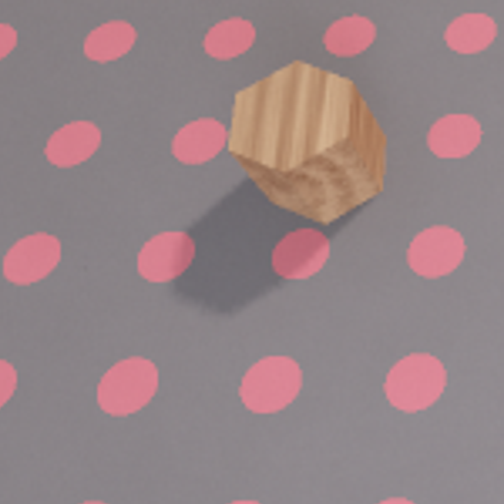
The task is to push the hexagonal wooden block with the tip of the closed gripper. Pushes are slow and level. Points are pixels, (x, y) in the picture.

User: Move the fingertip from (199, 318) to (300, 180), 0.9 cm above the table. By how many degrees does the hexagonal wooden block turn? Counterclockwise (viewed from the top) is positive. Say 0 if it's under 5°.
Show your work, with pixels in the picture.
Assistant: In the picture, it goes mostly up.
The center of mass is at (311, 143). Projected to the push's height, it's at (319, 154).
The push's line passes through the center of mass.
Pushing up, through the center of mass, slides it with almost no turn.
Answer: 0
